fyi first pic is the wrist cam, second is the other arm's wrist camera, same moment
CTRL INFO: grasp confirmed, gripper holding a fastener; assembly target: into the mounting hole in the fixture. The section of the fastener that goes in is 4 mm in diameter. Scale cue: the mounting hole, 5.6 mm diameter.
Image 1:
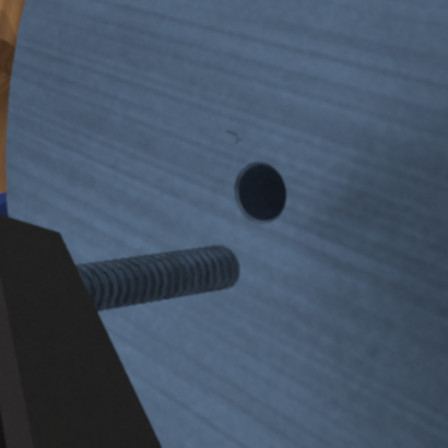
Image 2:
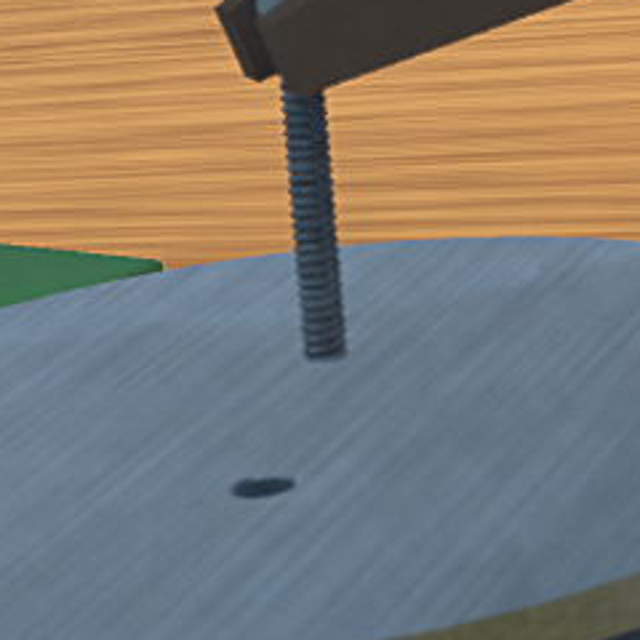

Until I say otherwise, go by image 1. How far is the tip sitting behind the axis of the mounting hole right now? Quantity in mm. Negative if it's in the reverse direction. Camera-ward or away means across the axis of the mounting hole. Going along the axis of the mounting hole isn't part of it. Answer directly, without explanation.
-2

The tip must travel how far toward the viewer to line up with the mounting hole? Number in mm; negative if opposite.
-2

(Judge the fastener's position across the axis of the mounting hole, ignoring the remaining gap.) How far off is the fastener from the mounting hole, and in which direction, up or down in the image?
7 mm down
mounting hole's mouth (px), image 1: (259, 192)
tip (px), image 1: (223, 266)
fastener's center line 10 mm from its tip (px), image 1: (148, 278)
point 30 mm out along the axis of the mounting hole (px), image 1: (36, 196)
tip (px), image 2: (325, 356)
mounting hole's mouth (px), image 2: (264, 485)
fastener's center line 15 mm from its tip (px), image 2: (311, 186)
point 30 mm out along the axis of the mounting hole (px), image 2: (214, 146)
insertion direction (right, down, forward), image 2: [0.15, 0.92, 0.37]
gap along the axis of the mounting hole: 10 mm
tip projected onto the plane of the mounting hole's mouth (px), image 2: (340, 466)
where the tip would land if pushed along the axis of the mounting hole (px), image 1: (289, 261)
